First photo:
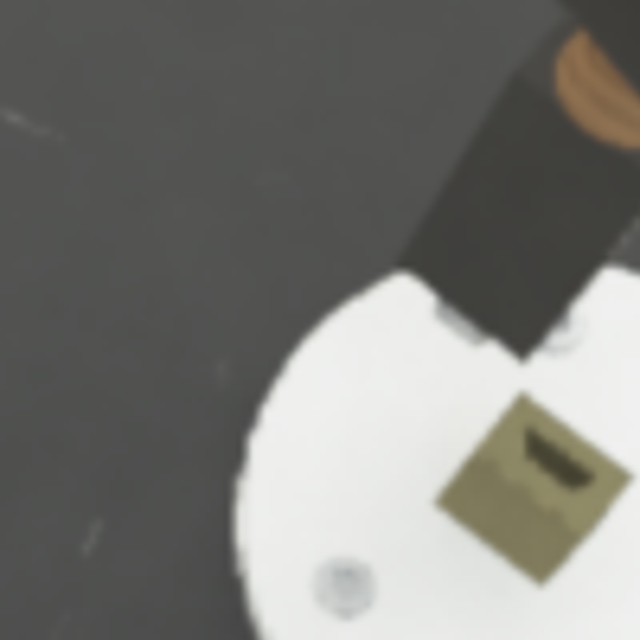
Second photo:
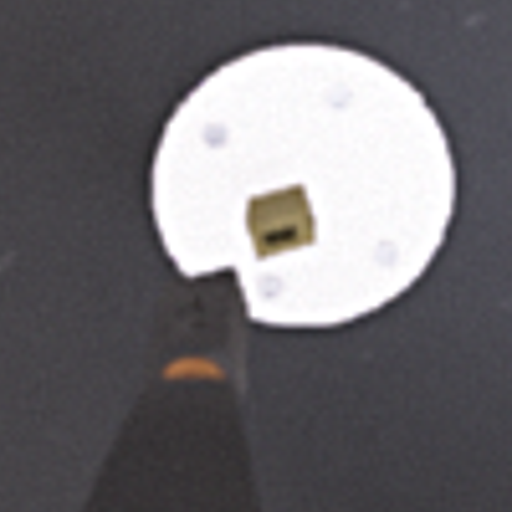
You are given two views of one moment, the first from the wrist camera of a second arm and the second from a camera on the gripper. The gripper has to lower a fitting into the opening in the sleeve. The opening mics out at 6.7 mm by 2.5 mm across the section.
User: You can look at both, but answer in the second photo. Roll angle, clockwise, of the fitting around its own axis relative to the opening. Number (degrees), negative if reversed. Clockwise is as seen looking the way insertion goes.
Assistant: +2
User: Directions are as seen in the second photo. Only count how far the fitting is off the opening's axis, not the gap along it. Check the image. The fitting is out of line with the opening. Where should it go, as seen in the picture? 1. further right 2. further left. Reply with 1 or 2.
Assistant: 1
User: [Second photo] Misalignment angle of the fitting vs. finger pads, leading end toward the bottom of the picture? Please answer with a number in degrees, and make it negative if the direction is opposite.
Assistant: +2
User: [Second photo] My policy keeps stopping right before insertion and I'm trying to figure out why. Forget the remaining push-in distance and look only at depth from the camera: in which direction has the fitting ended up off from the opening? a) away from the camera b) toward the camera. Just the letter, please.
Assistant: a
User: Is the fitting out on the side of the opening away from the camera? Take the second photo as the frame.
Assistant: Yes
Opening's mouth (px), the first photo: [555, 462]
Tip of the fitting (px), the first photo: [458, 325]
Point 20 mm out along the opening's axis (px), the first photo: [631, 374]
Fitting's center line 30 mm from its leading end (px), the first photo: [575, 156]
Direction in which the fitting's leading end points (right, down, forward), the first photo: [-0.07, 0.48, 0.88]
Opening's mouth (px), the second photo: [281, 236]
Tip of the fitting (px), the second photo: [210, 272]
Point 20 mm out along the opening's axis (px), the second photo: [282, 286]
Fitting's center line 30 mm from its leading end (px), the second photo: [198, 352]
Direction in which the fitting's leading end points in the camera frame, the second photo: [0.02, -0.39, 0.92]
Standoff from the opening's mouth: 8.0 mm
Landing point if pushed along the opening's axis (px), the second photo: [212, 253]
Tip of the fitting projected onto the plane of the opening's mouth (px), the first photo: [433, 361]
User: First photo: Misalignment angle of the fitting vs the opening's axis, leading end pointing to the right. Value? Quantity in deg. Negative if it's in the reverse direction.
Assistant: -2
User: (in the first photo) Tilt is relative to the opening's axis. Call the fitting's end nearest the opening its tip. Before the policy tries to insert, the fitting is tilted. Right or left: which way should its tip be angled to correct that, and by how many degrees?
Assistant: Right, 2 degrees
